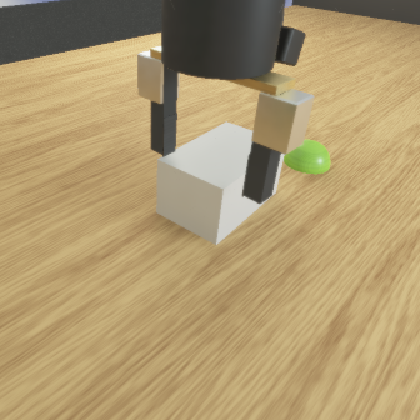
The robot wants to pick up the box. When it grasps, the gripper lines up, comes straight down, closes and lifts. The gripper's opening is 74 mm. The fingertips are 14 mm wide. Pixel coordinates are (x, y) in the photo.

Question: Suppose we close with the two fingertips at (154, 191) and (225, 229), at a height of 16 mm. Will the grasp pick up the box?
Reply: Yes
